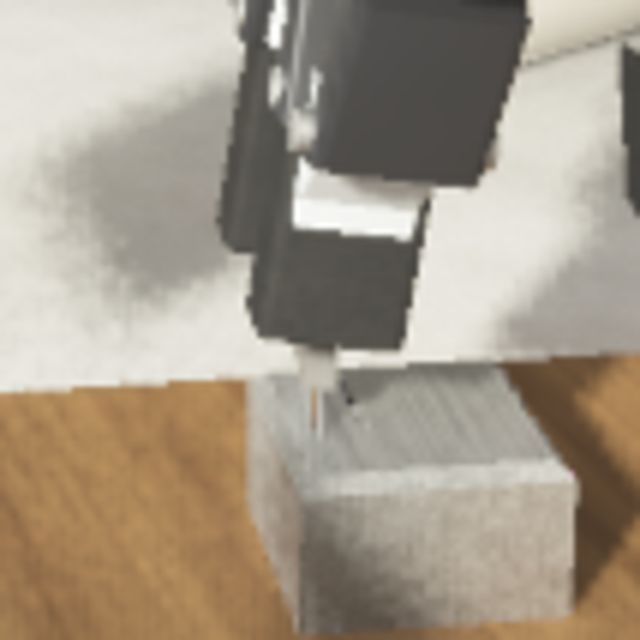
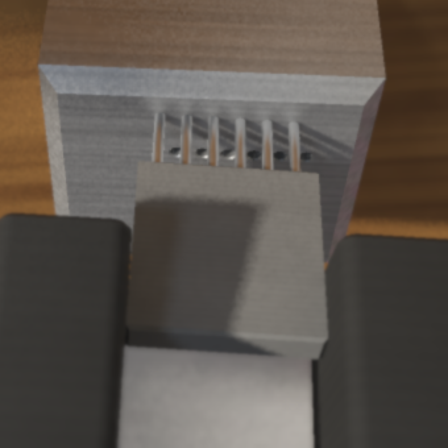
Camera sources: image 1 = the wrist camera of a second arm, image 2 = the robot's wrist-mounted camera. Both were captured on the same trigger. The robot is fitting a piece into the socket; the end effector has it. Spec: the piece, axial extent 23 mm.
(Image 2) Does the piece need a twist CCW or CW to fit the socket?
It needs a 3° twist CCW.
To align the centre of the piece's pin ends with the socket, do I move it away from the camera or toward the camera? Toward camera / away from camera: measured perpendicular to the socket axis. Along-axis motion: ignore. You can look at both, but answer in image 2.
away
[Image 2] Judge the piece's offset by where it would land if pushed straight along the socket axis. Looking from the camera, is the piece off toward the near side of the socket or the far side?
Near side
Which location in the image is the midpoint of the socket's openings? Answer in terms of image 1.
[353, 405]
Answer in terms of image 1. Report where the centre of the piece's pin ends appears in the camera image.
[310, 412]
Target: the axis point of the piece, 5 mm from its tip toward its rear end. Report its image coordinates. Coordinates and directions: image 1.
[311, 374]
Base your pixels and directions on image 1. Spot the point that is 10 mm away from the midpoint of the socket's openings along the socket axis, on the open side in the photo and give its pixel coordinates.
[354, 327]
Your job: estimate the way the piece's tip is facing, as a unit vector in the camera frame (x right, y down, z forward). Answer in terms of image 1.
[0.03, 0.95, 0.32]
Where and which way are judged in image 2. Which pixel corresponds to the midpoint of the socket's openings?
[241, 154]
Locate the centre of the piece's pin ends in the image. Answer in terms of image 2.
[226, 120]
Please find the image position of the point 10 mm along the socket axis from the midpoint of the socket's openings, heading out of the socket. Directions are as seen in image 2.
[241, 241]
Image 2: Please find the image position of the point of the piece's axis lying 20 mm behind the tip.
[225, 309]
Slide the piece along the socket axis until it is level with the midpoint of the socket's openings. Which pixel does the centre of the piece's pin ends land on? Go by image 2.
[226, 119]
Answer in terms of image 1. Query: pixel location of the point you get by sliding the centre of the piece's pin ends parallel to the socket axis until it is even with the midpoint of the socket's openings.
[310, 414]
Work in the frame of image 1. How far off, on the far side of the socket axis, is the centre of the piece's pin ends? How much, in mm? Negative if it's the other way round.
-2.9
